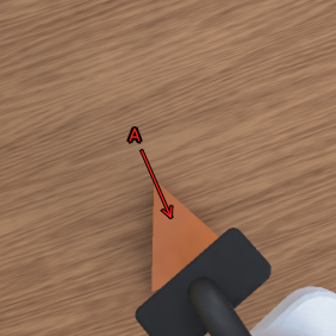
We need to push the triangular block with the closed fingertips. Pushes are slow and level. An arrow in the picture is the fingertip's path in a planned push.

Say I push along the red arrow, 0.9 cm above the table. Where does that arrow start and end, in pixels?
From (141, 150) to (170, 217)

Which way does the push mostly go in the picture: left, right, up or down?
down

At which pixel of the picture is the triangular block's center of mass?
(181, 241)

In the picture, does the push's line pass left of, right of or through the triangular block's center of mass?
Through it

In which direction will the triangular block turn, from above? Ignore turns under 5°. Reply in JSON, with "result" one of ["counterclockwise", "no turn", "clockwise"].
{"result": "no turn"}
